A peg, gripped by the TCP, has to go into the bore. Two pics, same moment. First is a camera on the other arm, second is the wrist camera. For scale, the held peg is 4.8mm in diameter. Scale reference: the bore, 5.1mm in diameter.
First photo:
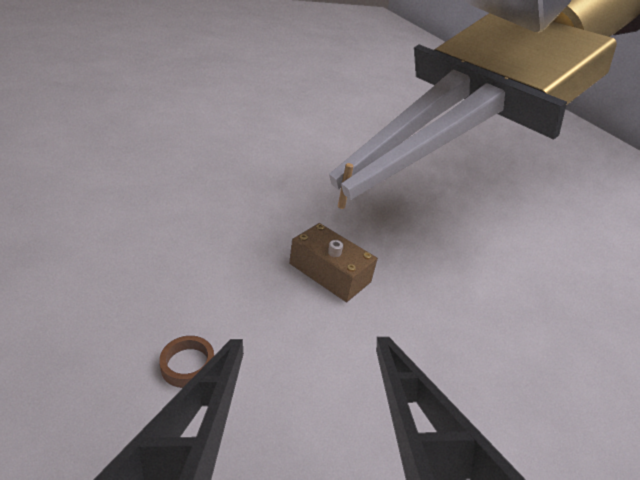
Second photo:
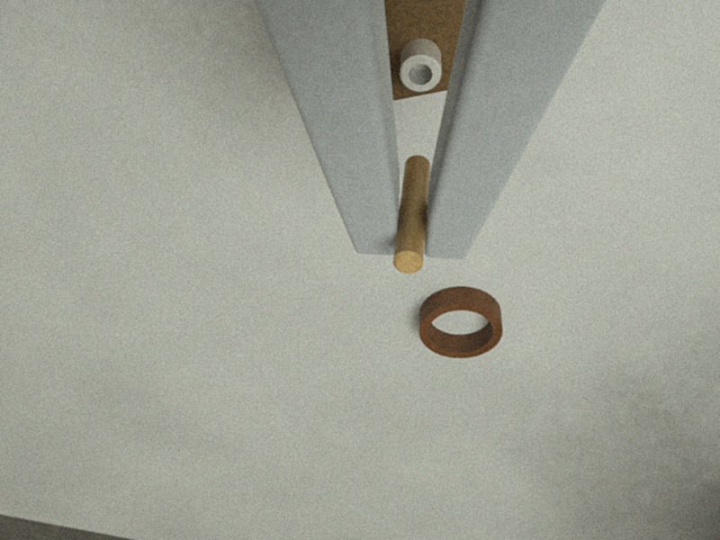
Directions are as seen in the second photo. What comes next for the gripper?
Swing the peg's back end 3° right and 3° to the far side, pivoting on its tip. Shift the peg 1.7 mm to the near side. Then guide it straight in.
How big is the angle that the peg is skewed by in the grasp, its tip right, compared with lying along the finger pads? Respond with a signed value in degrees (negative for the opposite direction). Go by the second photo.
1
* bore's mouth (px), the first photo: (336, 244)
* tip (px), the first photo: (341, 207)
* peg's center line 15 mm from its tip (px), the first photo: (345, 185)
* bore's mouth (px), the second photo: (420, 74)
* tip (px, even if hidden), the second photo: (417, 164)
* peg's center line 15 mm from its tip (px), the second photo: (412, 212)
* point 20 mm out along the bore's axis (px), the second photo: (419, 127)
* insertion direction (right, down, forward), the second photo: [0.06, -0.70, 0.71]
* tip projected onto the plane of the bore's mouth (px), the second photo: (419, 81)
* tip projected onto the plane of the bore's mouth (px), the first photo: (334, 244)
